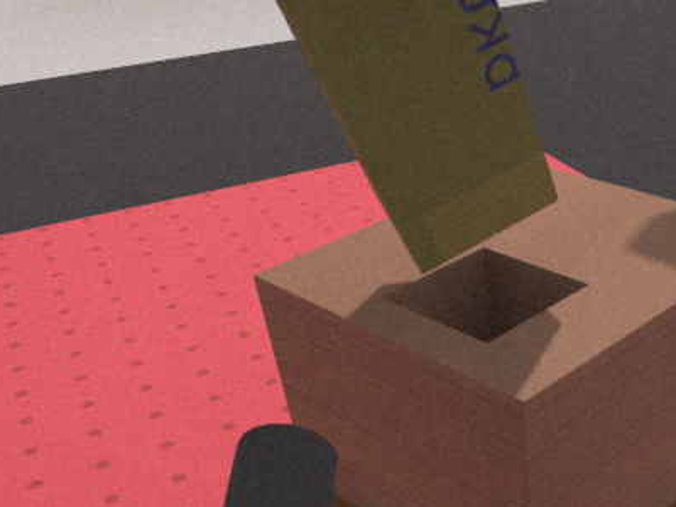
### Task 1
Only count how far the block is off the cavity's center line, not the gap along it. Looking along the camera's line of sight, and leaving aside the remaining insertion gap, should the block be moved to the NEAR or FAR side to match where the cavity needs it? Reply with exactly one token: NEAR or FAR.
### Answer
NEAR
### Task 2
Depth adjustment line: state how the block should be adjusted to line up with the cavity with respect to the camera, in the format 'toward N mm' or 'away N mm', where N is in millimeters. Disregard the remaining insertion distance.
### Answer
toward 3.7 mm
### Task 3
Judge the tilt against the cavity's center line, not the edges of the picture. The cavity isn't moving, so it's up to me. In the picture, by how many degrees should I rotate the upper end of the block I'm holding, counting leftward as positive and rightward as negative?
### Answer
-16°
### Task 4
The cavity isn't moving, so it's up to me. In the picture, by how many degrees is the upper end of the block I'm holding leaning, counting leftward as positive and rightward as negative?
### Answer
16°
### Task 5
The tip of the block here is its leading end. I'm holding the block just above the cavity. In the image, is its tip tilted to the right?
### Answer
Yes
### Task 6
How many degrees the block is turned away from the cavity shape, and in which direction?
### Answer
27° clockwise
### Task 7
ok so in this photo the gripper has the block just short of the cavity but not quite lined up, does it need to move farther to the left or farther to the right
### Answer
farther to the right
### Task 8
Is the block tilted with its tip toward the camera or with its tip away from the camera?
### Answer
It's tilted 15° with its tip away from the camera.
